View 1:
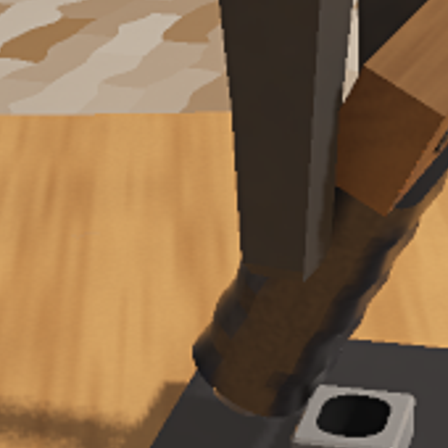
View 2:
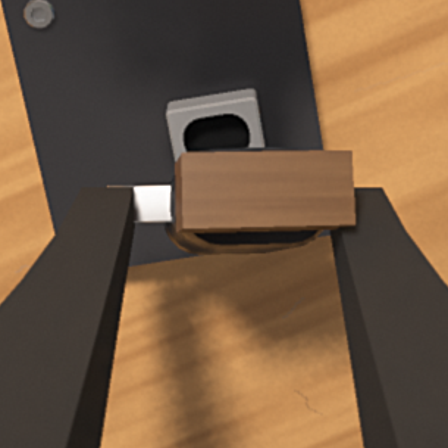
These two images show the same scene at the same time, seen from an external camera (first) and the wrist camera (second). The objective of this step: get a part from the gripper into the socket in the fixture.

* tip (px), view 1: (246,387)
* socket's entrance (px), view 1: (353,415)
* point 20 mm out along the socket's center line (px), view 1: (357,236)
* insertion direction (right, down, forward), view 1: [0.03, 0.94, 0.34]
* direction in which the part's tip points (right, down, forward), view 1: [-0.34, 0.74, 0.58]
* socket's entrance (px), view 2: (216,137)
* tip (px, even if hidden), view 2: (227,212)
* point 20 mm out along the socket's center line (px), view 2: (215,191)
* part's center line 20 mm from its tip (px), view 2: (242,203)
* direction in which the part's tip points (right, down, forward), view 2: [-0.11, 0.19, 0.98]
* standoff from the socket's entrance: 1.7 mm
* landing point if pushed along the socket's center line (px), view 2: (227,207)
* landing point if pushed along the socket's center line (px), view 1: (246,402)

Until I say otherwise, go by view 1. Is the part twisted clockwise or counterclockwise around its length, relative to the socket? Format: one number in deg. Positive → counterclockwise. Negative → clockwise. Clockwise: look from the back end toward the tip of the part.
-10

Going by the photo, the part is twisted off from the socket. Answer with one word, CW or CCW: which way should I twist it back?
CCW

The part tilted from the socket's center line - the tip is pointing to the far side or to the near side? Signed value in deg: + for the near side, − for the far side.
-17

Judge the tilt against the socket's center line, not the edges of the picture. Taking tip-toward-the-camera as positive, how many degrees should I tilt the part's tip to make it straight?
17 degrees

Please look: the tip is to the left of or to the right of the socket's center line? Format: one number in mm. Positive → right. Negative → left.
-11.3

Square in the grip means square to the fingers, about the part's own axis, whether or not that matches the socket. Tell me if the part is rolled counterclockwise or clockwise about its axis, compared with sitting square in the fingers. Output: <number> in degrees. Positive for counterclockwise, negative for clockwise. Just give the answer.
2

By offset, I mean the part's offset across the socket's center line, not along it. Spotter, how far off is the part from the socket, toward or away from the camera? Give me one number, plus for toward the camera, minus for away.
-2.5 mm

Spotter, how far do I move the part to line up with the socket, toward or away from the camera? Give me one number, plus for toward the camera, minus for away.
+2.5 mm

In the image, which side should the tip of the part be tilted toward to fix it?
Right

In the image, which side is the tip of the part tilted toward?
Left

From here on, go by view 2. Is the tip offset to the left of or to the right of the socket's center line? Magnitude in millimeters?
1.8 mm right

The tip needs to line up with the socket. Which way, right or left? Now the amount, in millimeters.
1.8 mm left
